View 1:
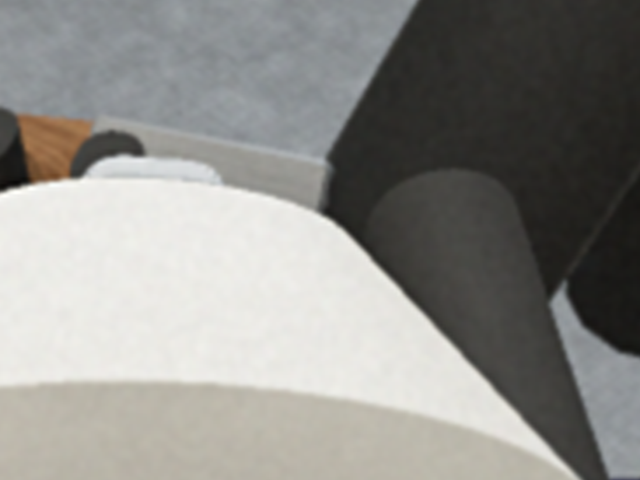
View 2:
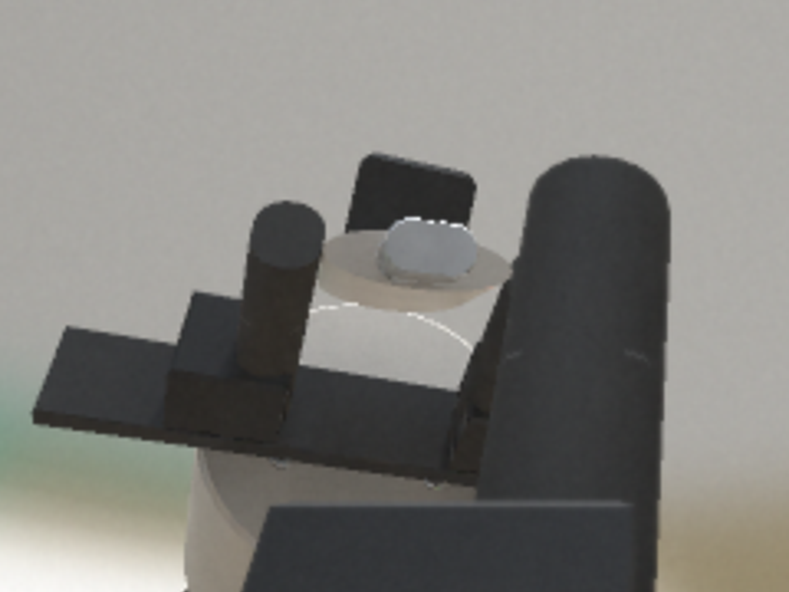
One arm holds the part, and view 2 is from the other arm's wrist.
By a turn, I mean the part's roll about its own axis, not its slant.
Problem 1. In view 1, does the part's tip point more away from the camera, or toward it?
away

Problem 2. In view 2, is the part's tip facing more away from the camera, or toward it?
toward

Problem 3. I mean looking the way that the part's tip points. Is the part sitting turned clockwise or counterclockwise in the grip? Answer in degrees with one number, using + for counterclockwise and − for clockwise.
-4
